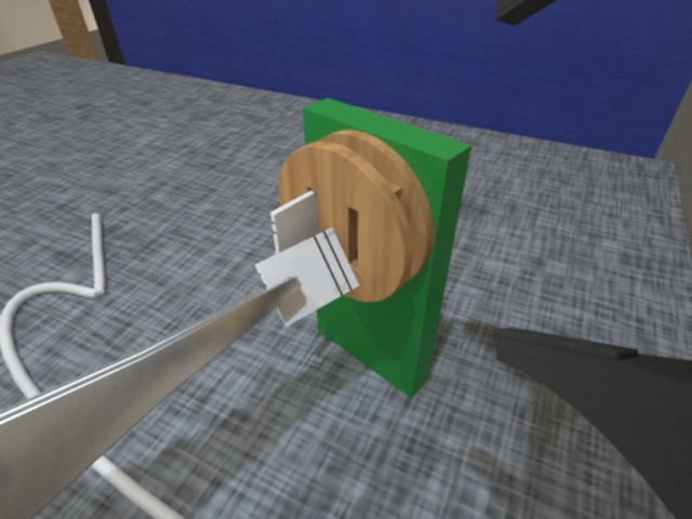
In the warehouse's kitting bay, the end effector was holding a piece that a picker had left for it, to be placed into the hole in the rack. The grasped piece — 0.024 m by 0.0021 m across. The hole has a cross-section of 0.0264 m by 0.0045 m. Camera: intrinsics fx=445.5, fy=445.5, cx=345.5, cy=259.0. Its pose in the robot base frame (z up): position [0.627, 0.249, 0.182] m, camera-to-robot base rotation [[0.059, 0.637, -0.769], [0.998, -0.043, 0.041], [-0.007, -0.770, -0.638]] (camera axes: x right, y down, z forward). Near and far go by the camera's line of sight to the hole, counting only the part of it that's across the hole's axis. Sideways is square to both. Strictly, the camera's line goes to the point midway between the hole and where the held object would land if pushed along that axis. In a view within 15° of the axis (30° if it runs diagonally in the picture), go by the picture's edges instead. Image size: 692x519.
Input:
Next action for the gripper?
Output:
Swing the piece's tail end 6.6° toward the bottom of the picture and 9.8° toward the viewer, pivoting on its leading end. Twist it 40.3° clockwise, as seen from its tail end. Move the piece 3.6 mm toward the top of the picture and 6.8 mm toward the viewer. Then guide it straight in.
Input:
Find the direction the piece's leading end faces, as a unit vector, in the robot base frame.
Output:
[-0.54, 0.84, 0.05]
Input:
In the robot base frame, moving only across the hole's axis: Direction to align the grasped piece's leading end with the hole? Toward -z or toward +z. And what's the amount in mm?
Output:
7.5 mm +z
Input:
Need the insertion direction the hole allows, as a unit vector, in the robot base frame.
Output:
[-0.70, 0.72, 0.00]
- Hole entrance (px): (352, 239)
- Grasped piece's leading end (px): (344, 256)
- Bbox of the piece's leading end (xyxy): [330, 227, 359, 285]
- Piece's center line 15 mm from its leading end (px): (311, 274)
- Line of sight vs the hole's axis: 53.4°
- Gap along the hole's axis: 2.4 mm
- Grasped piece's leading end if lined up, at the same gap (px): (348, 242)
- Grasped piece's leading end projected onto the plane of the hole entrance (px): (349, 253)
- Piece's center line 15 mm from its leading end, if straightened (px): (316, 276)
